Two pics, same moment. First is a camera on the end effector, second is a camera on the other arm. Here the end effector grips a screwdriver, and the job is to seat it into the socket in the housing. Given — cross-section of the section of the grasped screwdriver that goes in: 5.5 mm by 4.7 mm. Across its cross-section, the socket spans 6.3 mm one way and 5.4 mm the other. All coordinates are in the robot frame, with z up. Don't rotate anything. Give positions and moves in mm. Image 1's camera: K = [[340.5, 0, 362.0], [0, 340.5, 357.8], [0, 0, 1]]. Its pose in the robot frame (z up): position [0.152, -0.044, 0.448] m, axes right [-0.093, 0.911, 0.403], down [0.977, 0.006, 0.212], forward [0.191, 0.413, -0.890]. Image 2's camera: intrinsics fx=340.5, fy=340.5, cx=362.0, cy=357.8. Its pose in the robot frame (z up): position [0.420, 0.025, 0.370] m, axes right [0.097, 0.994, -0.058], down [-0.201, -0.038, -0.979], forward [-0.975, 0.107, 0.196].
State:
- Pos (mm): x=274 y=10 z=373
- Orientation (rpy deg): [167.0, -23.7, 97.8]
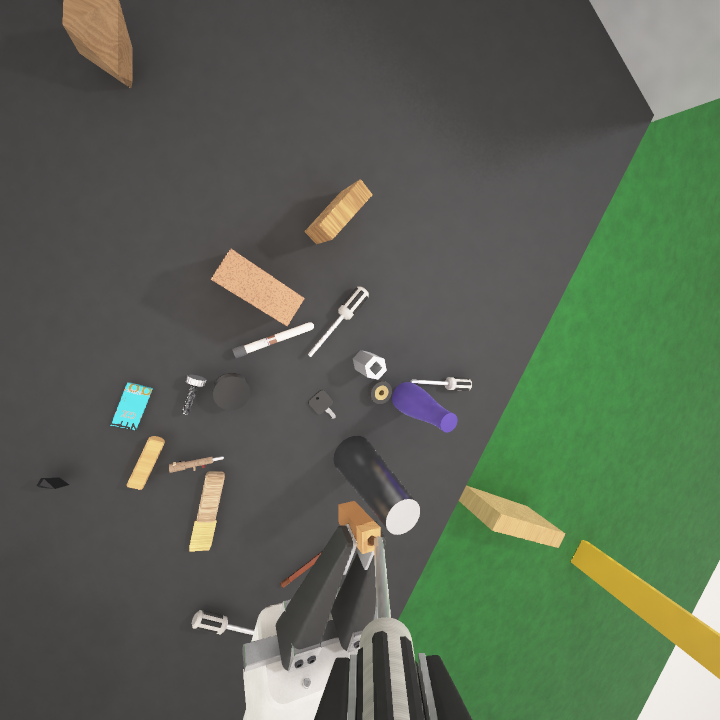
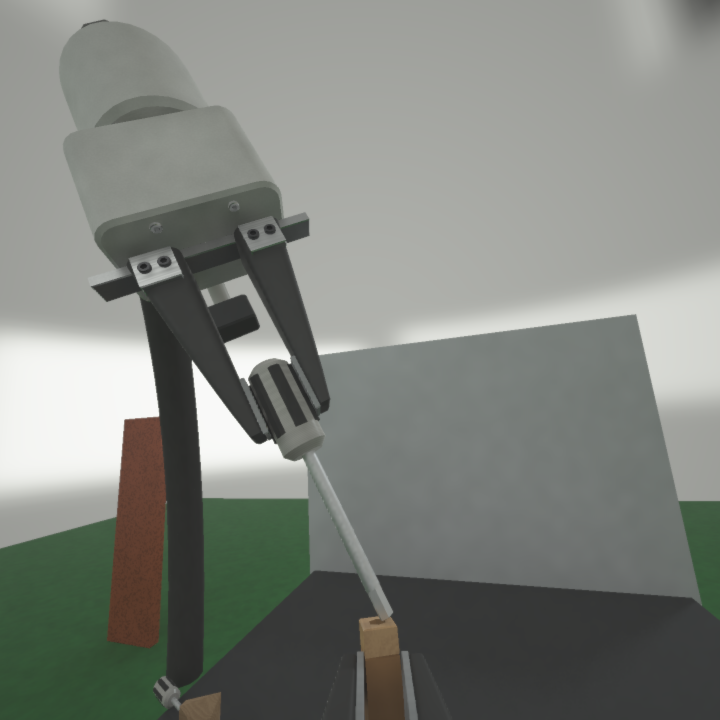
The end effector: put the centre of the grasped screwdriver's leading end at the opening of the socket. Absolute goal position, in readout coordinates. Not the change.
x=274 y=6 z=372

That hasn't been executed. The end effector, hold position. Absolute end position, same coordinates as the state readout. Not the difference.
x=274 y=10 z=373
